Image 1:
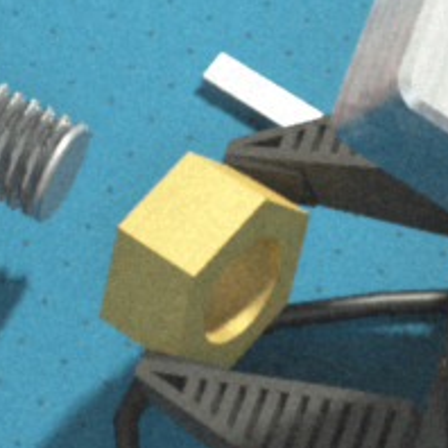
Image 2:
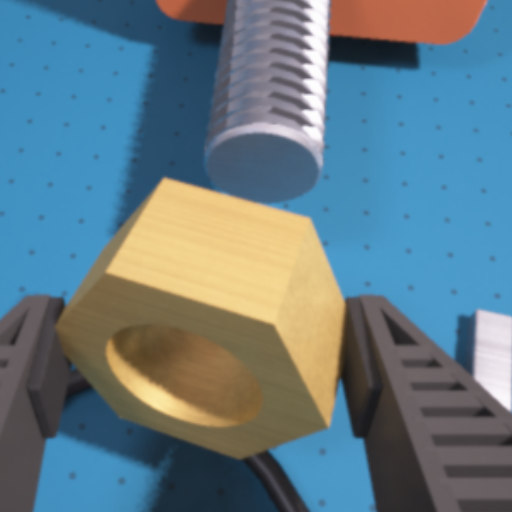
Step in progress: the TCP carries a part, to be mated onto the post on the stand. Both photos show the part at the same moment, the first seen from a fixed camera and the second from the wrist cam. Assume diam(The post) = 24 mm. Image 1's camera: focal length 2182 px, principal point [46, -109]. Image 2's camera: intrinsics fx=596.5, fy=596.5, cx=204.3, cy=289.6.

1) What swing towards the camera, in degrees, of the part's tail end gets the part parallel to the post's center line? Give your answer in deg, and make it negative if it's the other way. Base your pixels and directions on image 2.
-14
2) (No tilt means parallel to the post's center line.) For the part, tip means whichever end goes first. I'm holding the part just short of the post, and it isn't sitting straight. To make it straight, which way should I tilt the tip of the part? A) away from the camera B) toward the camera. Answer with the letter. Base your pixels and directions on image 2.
B
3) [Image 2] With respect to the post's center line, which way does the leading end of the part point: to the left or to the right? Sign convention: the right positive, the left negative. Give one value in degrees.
12
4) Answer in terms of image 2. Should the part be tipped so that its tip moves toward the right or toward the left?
Its tip should move toward the left.
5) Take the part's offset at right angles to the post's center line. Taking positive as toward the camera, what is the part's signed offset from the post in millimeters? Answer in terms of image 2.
+3 mm
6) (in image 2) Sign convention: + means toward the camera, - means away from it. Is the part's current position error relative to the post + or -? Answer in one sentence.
The error is +.
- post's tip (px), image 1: [65, 175]
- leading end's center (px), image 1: [167, 241]
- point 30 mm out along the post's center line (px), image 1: [189, 237]
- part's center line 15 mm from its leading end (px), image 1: [222, 276]
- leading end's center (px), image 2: [224, 282]
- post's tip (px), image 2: [262, 170]
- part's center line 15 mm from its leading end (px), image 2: [194, 351]
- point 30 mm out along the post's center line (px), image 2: [248, 309]
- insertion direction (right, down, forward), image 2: [0.12, -0.89, 0.45]
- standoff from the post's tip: 27 mm
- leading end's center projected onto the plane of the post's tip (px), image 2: [239, 157]
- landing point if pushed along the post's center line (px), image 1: [54, 184]
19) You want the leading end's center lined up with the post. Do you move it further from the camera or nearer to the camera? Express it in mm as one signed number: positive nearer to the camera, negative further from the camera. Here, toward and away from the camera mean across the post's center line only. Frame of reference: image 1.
-5
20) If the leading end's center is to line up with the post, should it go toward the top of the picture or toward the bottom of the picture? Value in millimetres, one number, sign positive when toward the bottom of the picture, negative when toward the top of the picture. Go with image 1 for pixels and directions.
-3
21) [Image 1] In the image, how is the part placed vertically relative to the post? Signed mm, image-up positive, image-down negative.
-3 mm
